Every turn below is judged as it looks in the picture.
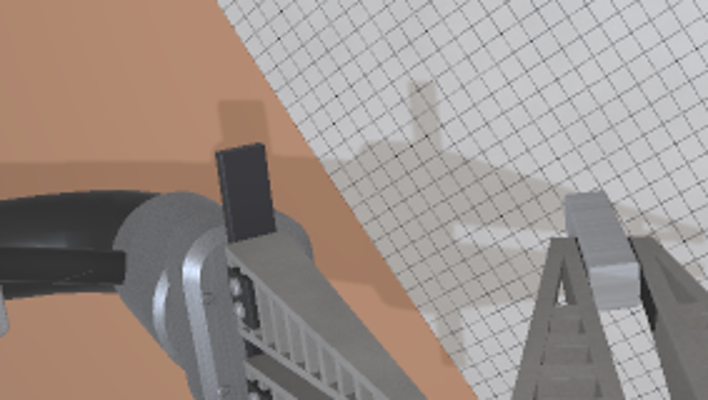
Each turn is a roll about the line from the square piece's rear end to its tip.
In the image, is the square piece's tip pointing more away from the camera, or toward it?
Away
